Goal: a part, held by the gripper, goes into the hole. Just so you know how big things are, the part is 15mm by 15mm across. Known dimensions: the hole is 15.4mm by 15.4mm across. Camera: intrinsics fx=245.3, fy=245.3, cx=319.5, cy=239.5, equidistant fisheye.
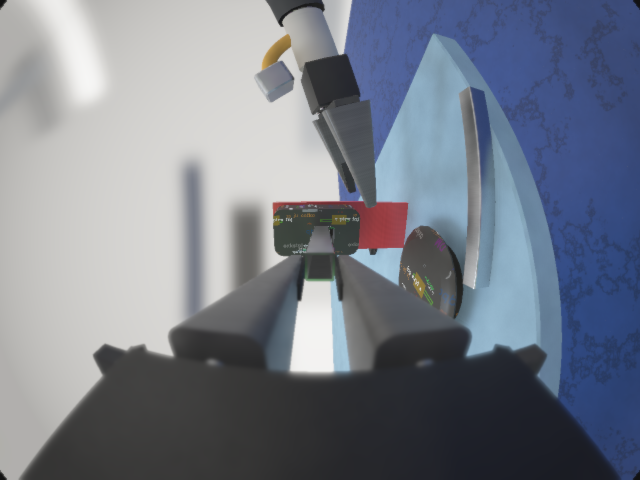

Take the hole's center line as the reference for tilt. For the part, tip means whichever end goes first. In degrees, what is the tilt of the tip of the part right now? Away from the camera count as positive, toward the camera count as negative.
+11°
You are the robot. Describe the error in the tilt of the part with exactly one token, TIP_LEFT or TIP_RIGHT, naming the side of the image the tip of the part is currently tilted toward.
TIP_RIGHT
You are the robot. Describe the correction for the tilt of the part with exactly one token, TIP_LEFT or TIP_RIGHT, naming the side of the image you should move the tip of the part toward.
TIP_LEFT
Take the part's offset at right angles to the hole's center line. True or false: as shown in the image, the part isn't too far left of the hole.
False
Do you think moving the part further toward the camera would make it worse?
Yes
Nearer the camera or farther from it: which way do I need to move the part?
Farther from it.
